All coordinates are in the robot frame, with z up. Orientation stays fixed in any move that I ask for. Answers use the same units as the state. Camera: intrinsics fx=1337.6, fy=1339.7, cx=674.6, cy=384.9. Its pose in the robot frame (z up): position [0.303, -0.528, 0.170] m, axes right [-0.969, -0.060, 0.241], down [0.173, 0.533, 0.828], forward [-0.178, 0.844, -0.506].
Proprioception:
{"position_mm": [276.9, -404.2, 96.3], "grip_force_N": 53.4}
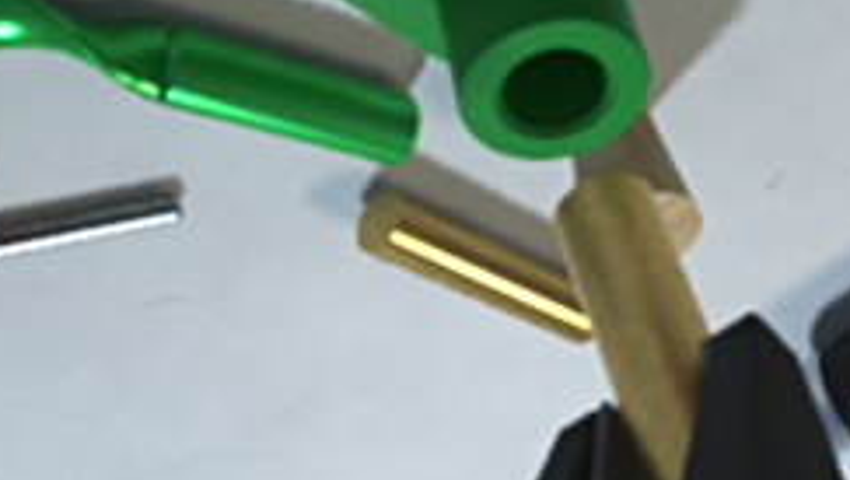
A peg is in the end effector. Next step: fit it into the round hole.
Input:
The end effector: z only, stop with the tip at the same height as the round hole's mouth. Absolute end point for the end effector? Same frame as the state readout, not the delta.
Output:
[276.9, -404.2, 79.0]
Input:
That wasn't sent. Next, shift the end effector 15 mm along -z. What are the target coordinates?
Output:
[276.9, -404.2, 81.3]
